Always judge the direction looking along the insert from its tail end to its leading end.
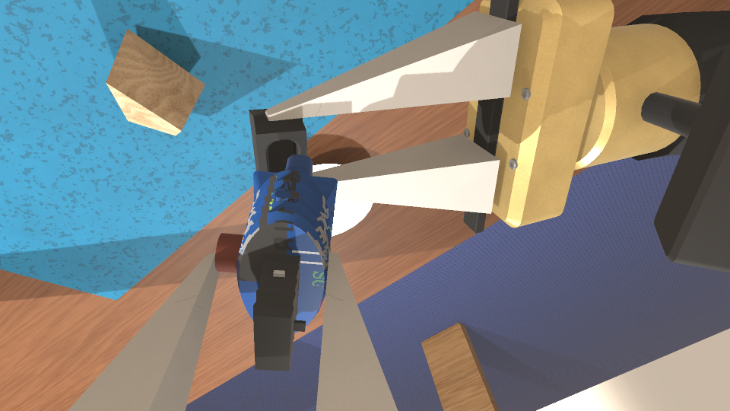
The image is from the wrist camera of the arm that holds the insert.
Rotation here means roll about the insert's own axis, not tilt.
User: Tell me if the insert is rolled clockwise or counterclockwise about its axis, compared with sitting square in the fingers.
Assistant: Clockwise
